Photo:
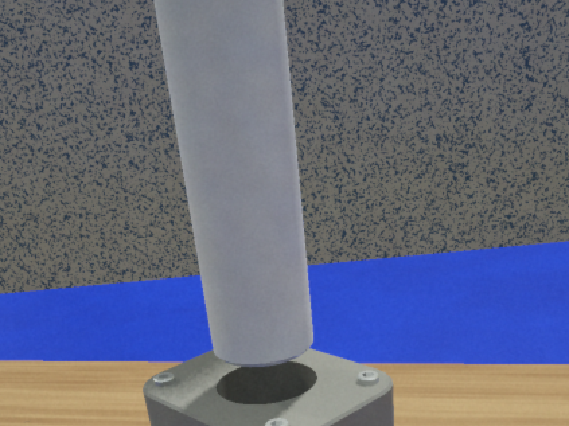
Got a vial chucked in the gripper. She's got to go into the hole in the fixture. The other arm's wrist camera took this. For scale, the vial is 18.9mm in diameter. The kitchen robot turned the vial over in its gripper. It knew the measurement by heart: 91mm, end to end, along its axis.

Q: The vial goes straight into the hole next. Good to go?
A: Yes. It's lined up and straight, so guide it straight in.
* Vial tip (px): (264, 348)
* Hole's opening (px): (266, 381)
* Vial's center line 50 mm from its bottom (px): (223, 40)
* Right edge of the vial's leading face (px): (308, 342)
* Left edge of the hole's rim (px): (216, 387)
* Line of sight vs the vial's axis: 68°
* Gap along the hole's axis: 7 mm
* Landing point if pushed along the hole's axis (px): (268, 381)
